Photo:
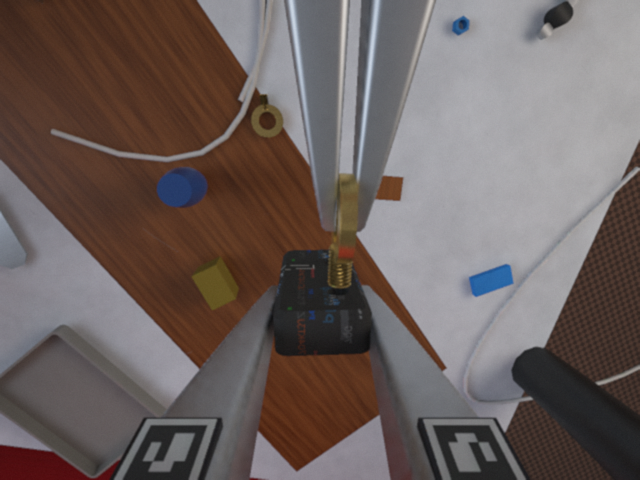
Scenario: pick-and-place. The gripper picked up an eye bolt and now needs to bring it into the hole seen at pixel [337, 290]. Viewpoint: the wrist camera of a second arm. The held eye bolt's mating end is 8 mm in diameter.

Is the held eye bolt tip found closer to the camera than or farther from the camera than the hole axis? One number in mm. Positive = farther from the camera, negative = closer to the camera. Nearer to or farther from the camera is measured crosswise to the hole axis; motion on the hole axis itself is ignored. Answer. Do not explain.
-14.5

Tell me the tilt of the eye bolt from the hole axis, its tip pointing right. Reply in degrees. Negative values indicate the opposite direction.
-2

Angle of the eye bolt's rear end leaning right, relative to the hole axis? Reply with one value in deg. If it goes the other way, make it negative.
2

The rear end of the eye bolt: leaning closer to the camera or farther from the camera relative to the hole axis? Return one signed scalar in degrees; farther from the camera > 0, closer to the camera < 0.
-1

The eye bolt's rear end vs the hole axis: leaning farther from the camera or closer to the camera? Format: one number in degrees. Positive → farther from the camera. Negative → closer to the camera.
-1
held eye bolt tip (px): (339, 283)
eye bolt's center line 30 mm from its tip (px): (344, 195)
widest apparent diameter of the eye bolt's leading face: 23 px
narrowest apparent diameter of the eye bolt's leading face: 9 px
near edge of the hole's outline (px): (337, 295)
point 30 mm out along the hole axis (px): (338, 214)
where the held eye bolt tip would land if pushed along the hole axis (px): (338, 308)
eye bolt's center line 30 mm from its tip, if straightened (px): (340, 195)
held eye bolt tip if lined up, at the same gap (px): (338, 268)
